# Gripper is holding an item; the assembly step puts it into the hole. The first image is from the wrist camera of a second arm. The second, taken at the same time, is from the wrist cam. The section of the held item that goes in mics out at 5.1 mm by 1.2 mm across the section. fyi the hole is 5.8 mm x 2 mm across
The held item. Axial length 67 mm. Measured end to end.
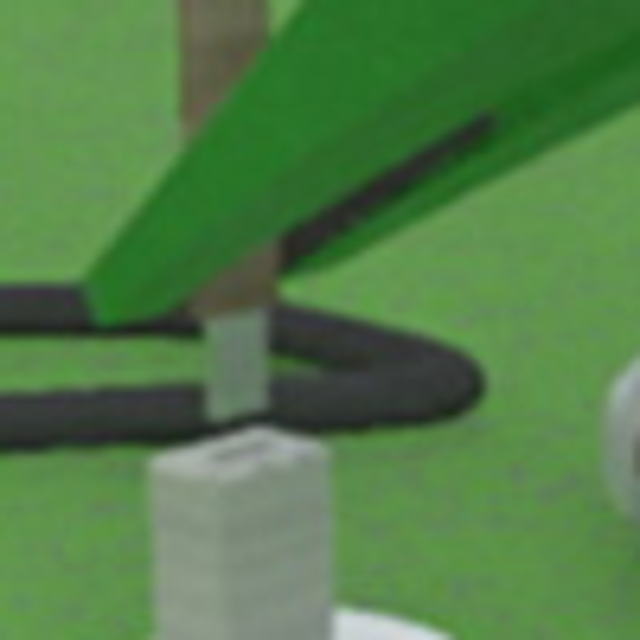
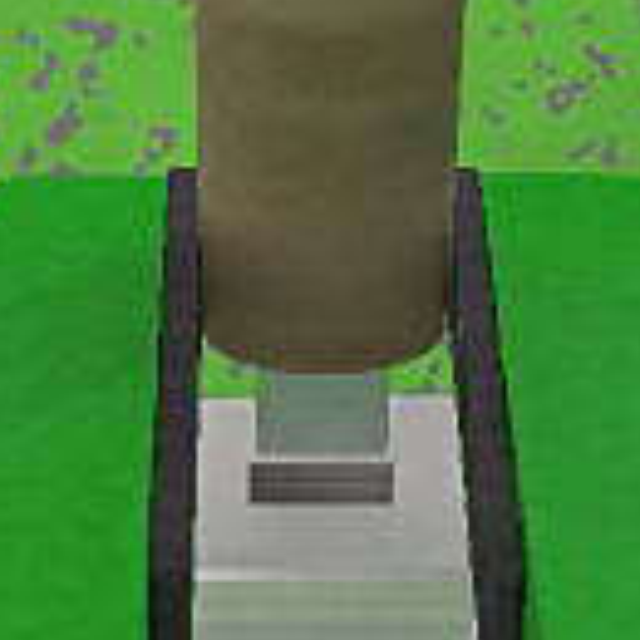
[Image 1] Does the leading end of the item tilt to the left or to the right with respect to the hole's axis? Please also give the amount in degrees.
0°

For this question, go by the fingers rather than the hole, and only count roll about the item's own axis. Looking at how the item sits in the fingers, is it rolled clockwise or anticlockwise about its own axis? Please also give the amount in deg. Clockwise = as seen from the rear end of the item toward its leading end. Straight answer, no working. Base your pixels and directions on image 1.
0°

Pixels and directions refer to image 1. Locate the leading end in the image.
(238, 412)

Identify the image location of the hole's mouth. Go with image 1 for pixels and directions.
(239, 451)

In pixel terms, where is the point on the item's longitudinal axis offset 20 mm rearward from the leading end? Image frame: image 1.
(229, 162)

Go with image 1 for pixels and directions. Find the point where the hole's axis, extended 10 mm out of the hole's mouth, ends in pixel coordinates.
(235, 328)

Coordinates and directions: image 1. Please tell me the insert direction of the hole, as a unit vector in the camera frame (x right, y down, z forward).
[0.04, 0.98, 0.21]

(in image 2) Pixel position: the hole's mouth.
(320, 483)

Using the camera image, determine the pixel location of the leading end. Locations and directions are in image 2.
(321, 442)

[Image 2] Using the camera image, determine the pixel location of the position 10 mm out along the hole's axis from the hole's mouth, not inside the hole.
(323, 351)

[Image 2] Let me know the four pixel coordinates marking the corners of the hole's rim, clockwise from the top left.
(247, 462), (393, 461), (394, 504), (247, 504)

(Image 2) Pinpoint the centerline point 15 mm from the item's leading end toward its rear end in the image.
(325, 231)

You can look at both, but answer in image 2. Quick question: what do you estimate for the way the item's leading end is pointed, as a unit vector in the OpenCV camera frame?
[0.00, 0.55, 0.83]

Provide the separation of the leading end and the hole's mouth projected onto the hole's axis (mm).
3.2

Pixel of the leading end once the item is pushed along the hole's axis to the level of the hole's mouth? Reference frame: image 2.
(320, 483)

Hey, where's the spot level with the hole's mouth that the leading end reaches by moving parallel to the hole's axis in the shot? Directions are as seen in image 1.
(239, 451)
